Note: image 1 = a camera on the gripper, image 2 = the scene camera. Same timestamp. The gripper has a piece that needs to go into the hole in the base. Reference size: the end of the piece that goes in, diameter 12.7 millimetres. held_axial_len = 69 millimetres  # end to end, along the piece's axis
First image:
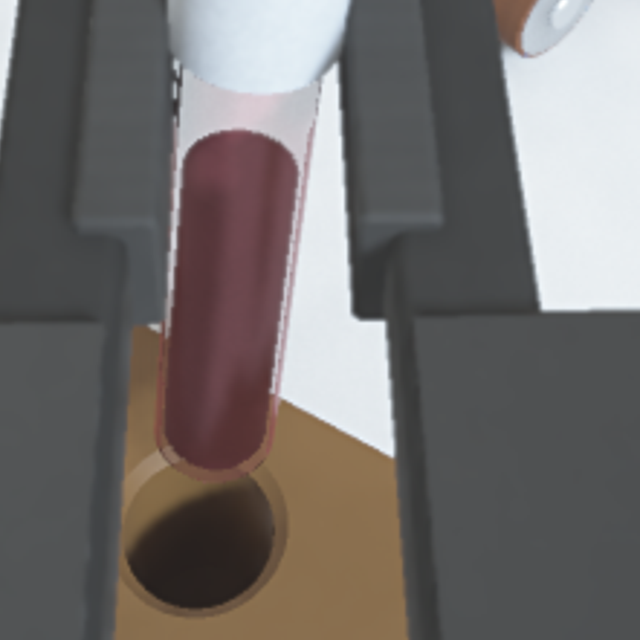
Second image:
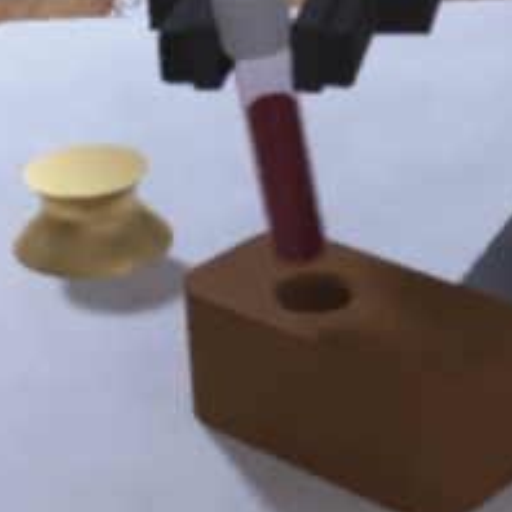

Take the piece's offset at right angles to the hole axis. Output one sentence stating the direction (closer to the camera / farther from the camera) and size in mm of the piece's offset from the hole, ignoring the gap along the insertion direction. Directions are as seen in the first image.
The piece is 4 mm farther from the camera.
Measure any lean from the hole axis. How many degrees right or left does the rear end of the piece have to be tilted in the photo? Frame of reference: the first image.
6° left.
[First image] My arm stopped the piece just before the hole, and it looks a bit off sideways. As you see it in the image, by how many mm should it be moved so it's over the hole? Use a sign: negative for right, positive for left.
+2 mm
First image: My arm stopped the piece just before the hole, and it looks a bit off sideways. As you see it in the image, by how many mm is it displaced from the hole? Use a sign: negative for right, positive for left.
-2 mm
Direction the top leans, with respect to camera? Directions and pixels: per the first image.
Away from the camera.
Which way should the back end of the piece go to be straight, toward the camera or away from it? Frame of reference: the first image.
Toward the camera, by 9°.
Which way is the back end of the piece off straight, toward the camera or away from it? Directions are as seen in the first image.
Away from the camera, by 9°.
